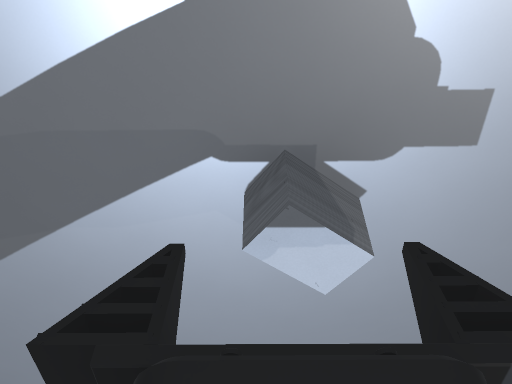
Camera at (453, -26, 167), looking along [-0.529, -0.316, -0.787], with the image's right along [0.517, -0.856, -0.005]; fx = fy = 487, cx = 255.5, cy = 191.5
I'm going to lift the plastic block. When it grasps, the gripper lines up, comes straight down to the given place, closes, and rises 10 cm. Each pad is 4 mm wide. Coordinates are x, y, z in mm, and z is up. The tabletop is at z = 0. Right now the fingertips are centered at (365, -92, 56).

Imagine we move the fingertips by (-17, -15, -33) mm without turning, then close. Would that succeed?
Yes
